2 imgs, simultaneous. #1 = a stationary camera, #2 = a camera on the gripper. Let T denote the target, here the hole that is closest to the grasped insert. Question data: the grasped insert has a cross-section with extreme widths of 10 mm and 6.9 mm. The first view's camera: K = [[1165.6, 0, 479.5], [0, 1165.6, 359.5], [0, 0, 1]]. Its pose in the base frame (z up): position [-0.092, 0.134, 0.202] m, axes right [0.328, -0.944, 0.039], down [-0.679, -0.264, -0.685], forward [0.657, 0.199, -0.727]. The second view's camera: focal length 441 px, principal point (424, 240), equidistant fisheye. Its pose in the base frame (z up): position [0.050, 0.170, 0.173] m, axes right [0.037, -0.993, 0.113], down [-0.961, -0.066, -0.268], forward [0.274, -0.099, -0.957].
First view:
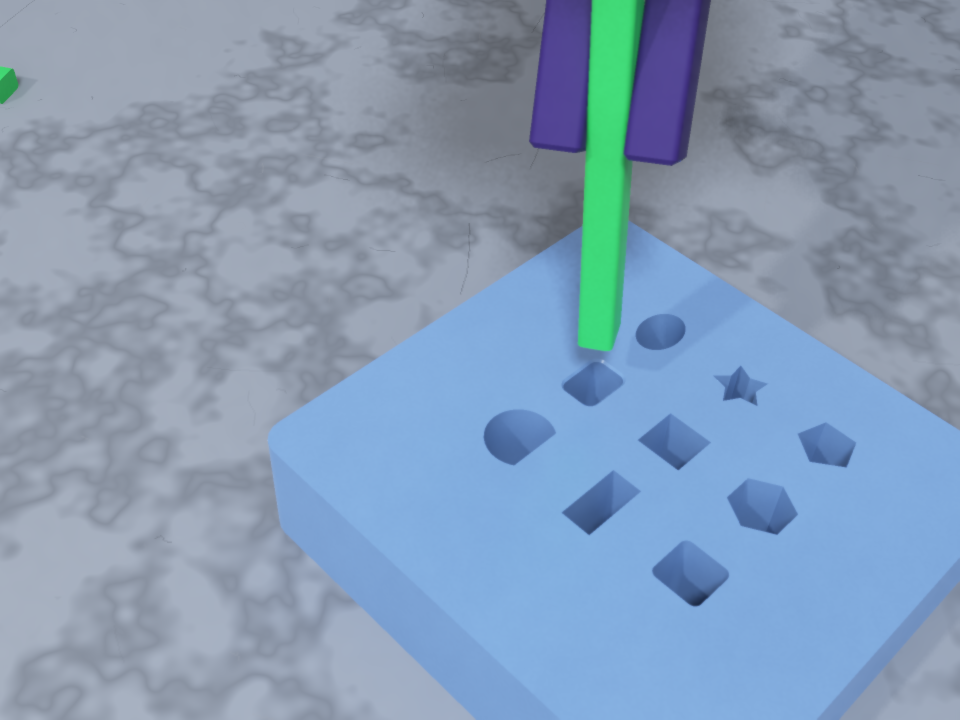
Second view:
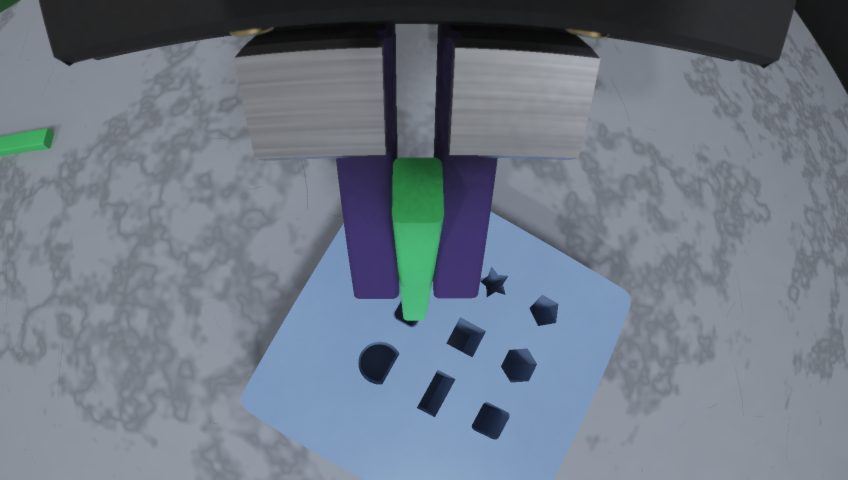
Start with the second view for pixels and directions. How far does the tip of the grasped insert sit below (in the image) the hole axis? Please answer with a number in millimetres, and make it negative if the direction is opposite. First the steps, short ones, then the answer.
Tip at (414, 304), hole at (411, 307)
Gap along the axis ≈ 14.9 mm
Pushed straight in, it lands at (410, 309)
Its miss has a component of 2.4 px toward the bottom of the picture
Scale that way ≈ 2.96 px/mm
Offset = 2.4 / 2.96 = 0.8 mm
So: 0.8

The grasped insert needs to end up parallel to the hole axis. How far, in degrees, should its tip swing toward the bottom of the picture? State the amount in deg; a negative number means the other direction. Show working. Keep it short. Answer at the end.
Tip at (414, 304)
50 mm back along its center line: (416, 251)
If it were straight, that would be at (438, 270)
The difference has a component of 19.1 px toward the top of the picture
At about 5.09 px/mm, that's 19.1 / 5.09 = 3.8 mm
Its top leans asin(3.8 / 50) = 4° that way, so its tip points toward the bottom of the picture
So: -4

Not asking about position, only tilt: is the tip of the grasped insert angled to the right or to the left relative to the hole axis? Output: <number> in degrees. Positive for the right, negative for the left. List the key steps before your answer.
Tip at (414, 304)
50 mm back along its center line: (416, 251)
If it were straight, that would be at (438, 270)
The difference has a component of 22.6 px to the left
At about 5.19 px/mm, that's 22.6 / 5.19 = 4.4 mm
Its top leans asin(4.4 / 50) = 5° that way, so its tip points to the right
So: 5

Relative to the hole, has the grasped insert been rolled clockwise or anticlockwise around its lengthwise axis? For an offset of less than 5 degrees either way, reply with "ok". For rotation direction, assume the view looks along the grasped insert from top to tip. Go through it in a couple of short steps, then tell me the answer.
Across its tip, its midline runs from (403, 304) to (426, 303)
Matched to the hole, that would run from (404, 298) to (424, 309)
So it's rolled about 29° anticlockwise
So: Anticlockwise

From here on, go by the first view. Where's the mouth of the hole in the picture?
(593, 382)

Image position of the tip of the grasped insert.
(599, 332)

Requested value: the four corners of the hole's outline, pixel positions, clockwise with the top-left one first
(559, 384), (597, 357), (627, 379), (590, 407)

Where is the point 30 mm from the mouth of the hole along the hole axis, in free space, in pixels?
(611, 273)

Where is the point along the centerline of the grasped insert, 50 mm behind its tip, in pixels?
(612, 101)

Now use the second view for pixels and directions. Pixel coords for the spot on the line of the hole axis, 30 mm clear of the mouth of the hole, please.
(421, 293)

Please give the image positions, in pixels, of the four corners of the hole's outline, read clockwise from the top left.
(408, 286), (430, 298), (414, 327), (392, 315)

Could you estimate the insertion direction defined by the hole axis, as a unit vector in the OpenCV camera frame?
[-0.11, 0.27, 0.96]

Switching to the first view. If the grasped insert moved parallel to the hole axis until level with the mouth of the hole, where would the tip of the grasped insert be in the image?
(591, 384)
